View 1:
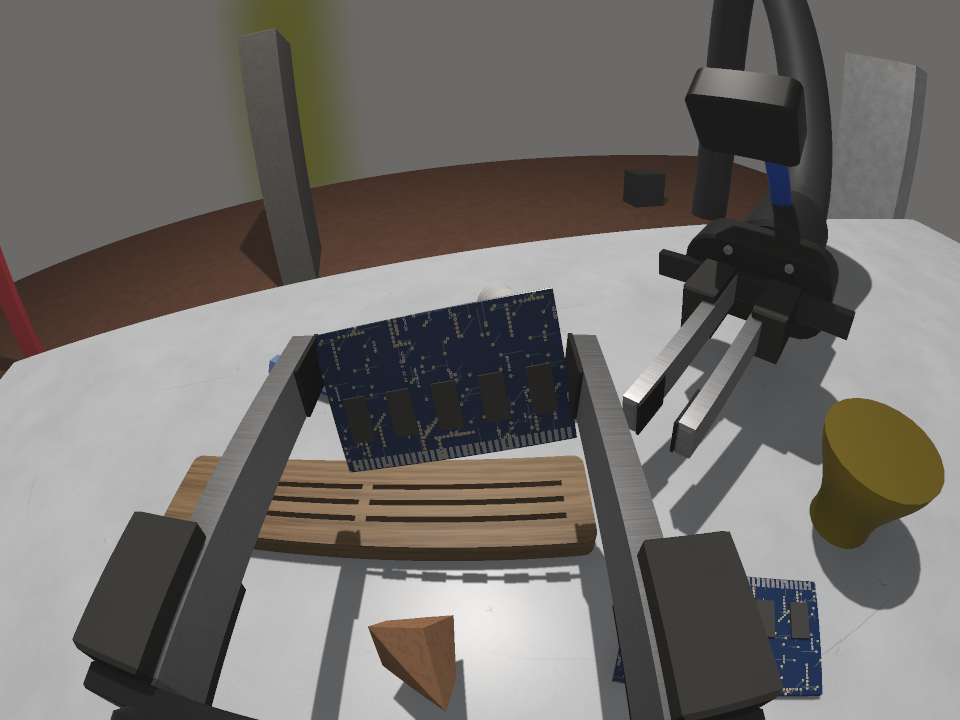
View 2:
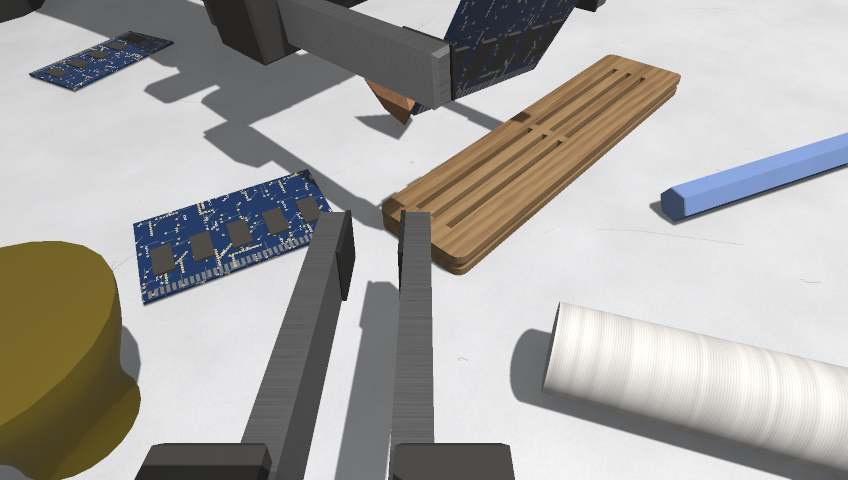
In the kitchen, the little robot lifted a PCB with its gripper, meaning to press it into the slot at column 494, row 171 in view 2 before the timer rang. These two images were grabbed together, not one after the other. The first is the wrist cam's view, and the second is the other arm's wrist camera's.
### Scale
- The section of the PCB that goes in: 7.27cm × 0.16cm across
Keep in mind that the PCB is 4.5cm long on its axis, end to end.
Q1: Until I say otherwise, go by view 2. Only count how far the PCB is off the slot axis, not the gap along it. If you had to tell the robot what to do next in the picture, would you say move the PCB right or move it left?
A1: I'd say move it right.
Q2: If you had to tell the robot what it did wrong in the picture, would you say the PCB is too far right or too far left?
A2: I'd say it's too far left.
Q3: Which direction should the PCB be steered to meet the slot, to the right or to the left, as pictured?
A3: It should be steered to the right.
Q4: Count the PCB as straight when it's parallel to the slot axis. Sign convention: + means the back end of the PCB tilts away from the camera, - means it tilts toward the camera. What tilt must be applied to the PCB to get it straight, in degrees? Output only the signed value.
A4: +7
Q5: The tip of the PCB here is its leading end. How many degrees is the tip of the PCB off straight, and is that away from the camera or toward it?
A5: 7°, away from the camera
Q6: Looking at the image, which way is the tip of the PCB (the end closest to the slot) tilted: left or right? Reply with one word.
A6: left
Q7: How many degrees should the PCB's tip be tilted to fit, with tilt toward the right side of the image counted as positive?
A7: 24°
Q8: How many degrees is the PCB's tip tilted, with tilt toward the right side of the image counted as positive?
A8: -24°
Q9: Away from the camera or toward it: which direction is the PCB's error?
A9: Away from the camera.
